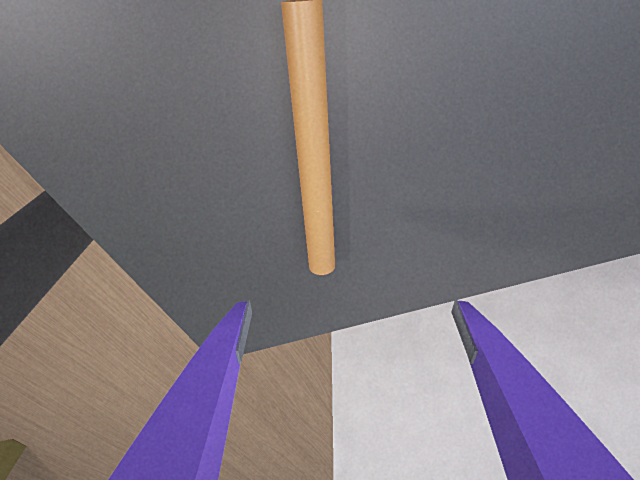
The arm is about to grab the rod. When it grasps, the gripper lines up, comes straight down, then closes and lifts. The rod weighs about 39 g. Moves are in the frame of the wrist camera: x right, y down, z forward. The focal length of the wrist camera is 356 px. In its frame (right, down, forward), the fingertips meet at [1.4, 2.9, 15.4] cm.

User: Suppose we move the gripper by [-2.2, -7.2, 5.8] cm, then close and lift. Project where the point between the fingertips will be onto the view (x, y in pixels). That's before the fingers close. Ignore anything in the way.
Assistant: [306, 167]

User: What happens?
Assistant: It's held firmly, and lifts cleanly.

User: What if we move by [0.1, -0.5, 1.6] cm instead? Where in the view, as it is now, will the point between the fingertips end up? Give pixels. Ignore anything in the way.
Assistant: [351, 288]

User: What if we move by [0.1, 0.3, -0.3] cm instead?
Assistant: [353, 313]

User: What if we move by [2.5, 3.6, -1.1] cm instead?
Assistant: [414, 400]

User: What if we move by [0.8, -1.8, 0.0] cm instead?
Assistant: [370, 265]
